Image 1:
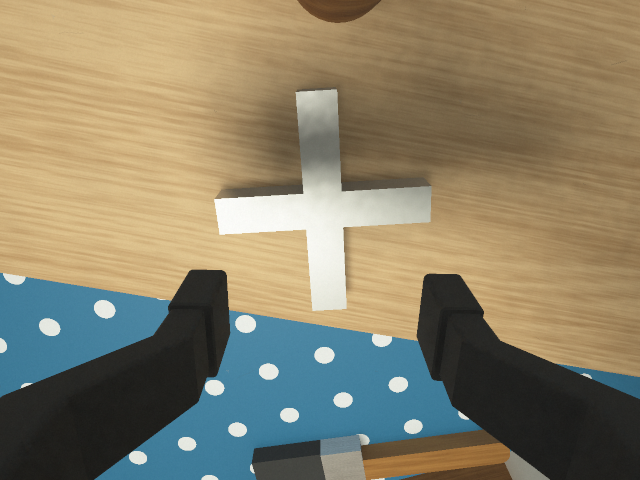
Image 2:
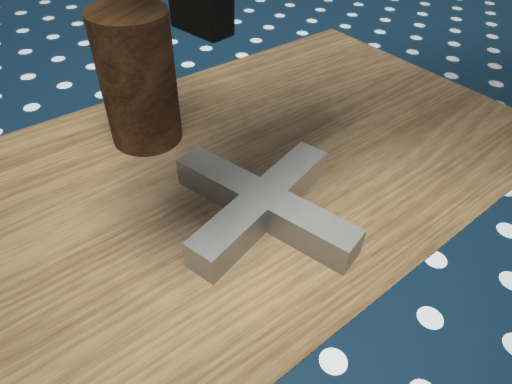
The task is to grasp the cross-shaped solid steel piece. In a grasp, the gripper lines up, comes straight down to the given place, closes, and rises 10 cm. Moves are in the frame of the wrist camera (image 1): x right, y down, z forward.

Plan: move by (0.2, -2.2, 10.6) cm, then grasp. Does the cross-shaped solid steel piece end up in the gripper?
No

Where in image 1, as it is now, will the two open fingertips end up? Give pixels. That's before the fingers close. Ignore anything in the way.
(273, 233) and (377, 235)

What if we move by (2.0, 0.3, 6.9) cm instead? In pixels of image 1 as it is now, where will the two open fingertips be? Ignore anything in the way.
(305, 288) and (429, 290)

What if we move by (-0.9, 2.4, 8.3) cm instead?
(246, 329) and (362, 331)

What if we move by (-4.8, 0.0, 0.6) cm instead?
(74, 301) and (257, 304)

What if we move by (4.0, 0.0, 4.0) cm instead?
(357, 288) and (503, 291)
